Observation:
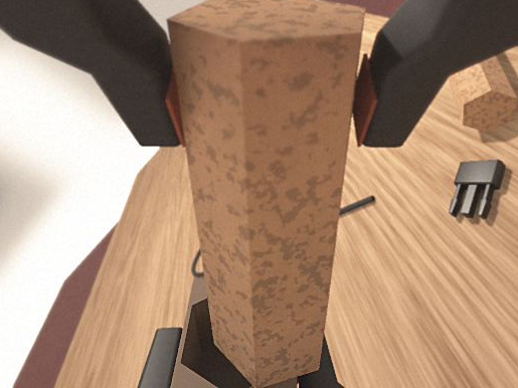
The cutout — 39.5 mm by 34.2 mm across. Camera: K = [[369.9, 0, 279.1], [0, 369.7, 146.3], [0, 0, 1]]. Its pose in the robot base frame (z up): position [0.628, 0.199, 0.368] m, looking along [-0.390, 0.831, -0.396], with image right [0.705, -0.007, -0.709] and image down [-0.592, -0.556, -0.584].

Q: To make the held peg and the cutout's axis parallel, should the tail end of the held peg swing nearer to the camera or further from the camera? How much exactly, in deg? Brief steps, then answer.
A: If it were straight, the held peg would be seen about 31° from end-on
It's seen about 32° from end-on
Its tail end leans 32 - 31 = 1° further from the camera, so its leading end points nearer to the camera
Answer: nearer, 1 degree
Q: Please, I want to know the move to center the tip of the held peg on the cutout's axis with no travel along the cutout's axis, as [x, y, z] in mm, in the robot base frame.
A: [-8.0, -1.0, 8.2]
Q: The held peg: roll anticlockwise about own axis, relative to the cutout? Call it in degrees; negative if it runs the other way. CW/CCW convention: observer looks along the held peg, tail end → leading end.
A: -15
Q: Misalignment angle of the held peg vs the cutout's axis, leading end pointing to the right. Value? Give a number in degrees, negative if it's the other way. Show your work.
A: Leading end at [272, 327]
50 mm back along its center line: [272, 215]
If it were straight, that would be at [273, 218]
The difference has a component of 0.1 px to the right
At about 3.81 px/mm, that's 0.1 / 3.81 = 0.0 mm
Its tail end leans asin(0.0 / 50) = 0° that way
Answer: 0
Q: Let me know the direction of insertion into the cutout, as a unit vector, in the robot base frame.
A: [-0.72, -0.01, -0.70]
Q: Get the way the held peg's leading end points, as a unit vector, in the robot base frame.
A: [-0.72, -0.03, -0.70]
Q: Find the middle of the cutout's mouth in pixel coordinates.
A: [238, 331]
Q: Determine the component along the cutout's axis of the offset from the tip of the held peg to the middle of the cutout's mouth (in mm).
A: 0.5 mm
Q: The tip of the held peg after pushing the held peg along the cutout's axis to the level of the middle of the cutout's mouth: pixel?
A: [272, 328]
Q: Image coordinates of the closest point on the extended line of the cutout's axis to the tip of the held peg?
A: [238, 330]
